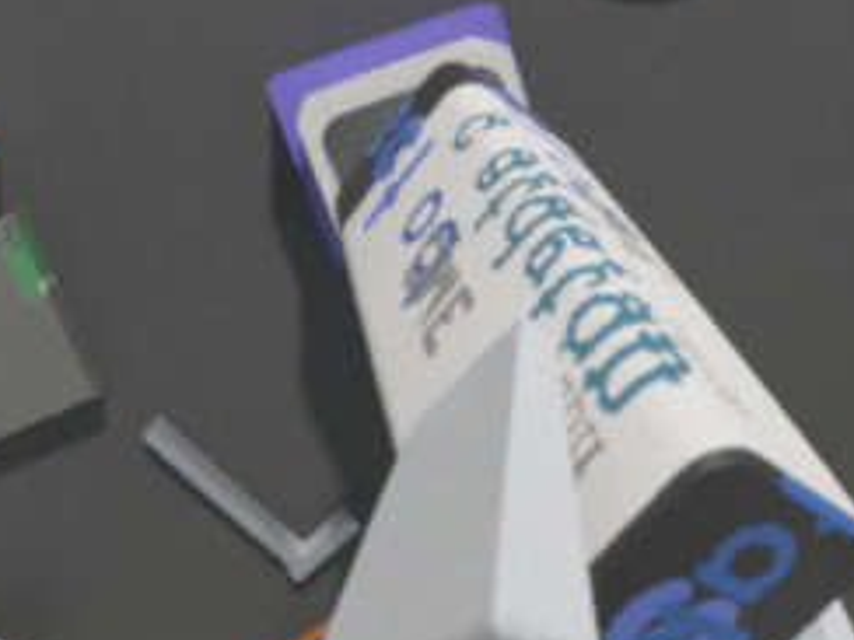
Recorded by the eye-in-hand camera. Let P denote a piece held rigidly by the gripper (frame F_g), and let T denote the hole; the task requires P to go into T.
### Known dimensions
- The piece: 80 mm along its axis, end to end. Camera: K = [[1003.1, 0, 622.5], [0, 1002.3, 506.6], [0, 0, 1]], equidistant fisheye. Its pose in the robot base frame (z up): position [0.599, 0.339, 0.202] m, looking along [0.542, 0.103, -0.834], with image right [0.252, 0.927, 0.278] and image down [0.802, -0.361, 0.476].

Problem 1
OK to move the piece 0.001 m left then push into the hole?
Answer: Not yet. Tilt the piece's back end 4 degrees left and 12 degrees up in the image, pivoting on its tip. Roll it 35 degrees clockwise, as seen from its back end. Then make that move, and guide it straight in.

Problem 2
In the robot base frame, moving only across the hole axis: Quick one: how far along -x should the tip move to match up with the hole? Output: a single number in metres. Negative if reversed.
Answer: 0.000

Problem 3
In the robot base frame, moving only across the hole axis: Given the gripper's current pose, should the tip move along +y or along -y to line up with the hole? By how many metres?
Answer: 0.001 m -y

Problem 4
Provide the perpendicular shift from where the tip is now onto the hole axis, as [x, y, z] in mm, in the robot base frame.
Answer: [0.0, -0.9, 0.0]

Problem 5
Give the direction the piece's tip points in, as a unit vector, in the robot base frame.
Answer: [-0.22, -0.01, -0.98]

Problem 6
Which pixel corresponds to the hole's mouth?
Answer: (428, 159)

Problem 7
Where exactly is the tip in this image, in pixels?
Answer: (444, 170)

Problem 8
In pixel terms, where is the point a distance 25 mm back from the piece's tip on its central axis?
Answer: (487, 255)

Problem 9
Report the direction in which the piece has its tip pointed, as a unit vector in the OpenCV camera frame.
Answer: [-0.33, -0.64, 0.69]

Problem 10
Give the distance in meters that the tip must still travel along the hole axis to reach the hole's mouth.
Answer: Hard to tell when looking along the axis: probably 0.001 to 0.016 m. A look from the side would settle it.

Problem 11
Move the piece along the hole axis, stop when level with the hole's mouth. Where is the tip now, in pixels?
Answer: (434, 156)
